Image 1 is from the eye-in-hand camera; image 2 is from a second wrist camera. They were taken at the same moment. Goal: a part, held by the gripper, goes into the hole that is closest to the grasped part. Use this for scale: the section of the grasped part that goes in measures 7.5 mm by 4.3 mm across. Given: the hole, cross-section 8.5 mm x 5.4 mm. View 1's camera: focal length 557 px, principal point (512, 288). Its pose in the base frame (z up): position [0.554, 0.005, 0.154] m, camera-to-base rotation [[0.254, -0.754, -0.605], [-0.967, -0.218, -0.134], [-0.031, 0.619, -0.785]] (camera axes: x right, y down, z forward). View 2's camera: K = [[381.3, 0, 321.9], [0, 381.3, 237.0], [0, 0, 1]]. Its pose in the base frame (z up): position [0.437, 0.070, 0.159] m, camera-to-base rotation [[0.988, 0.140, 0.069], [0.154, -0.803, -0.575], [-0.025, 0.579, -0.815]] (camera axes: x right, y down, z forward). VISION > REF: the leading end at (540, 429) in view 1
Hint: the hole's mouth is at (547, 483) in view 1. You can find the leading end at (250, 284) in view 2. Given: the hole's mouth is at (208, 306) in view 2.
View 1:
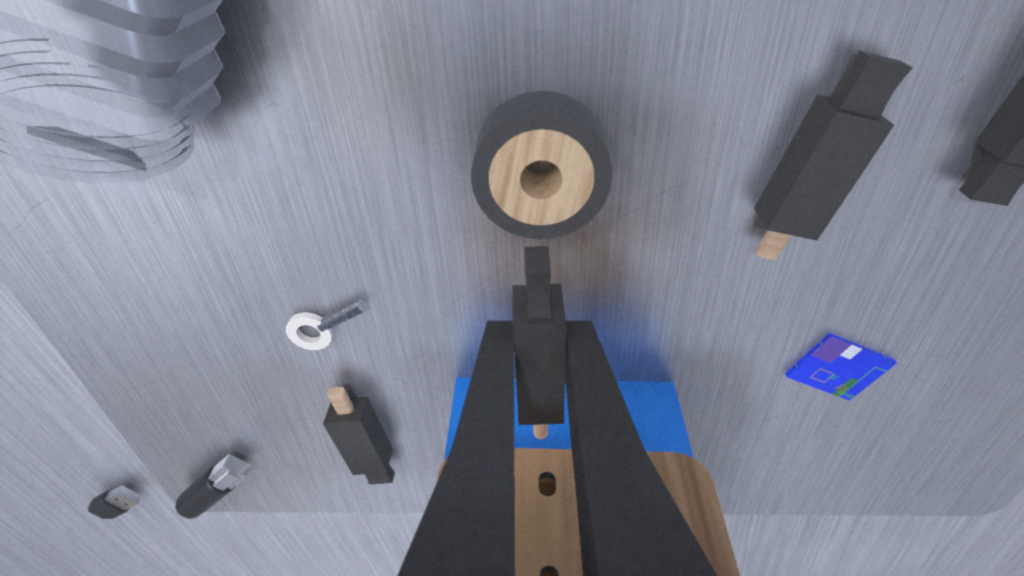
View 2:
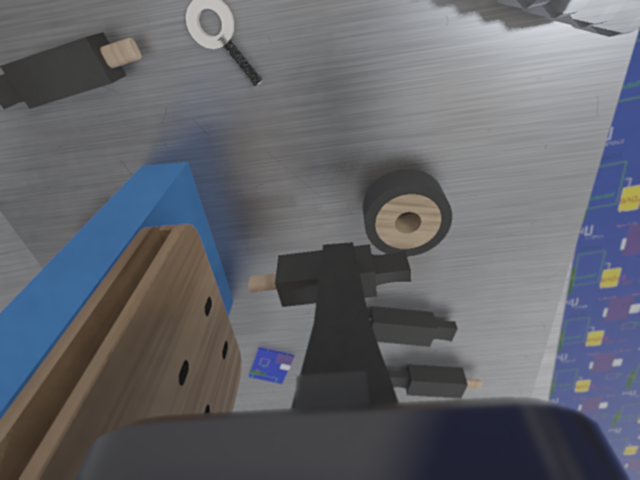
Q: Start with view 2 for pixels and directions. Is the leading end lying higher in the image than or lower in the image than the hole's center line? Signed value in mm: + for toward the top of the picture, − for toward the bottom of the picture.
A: 7.6
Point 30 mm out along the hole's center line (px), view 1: (551, 421)
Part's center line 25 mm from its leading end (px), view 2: (313, 276)
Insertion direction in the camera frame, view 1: [0.00, 0.79, 0.62]
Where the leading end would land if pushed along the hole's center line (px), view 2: (212, 286)
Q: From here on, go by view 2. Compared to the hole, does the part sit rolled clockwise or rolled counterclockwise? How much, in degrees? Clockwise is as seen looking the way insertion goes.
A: Counterclockwise, 2°
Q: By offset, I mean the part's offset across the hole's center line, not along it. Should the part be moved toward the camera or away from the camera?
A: toward the camera
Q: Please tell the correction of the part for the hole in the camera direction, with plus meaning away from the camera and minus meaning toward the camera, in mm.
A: -4.5 mm
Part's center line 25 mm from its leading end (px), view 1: (539, 370)
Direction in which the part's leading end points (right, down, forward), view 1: [0.04, 0.80, 0.59]
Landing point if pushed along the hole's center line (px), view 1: (539, 459)
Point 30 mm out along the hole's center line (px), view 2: (285, 302)
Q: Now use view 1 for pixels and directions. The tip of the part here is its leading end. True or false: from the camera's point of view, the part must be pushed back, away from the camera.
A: False
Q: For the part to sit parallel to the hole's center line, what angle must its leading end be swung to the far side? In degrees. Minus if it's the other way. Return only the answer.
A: 2
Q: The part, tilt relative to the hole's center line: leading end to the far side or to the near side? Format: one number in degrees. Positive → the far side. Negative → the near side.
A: -2
